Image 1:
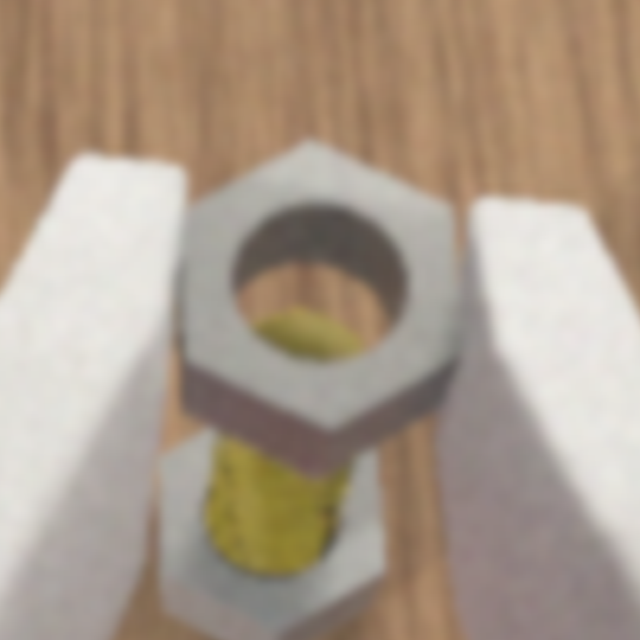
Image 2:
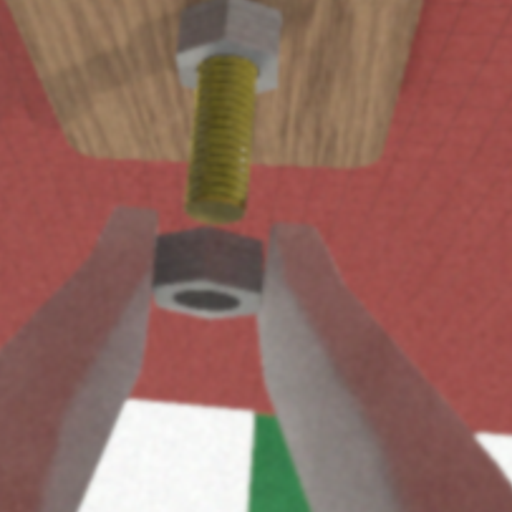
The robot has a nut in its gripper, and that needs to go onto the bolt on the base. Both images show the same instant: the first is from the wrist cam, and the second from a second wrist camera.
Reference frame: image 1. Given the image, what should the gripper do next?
It's lined up and straight, so slide it straight on.
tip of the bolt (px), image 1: x=300, y=378
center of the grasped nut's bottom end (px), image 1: x=307, y=341
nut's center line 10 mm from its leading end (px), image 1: x=320, y=282
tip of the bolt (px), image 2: x=214, y=213
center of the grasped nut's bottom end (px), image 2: x=211, y=247
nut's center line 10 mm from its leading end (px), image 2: x=206, y=299
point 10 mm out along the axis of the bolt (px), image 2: x=210, y=263
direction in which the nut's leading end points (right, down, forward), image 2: [0.11, -0.95, 0.30]
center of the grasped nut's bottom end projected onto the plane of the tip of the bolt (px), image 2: x=214, y=213
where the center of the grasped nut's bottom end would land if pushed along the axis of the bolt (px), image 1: x=300, y=378
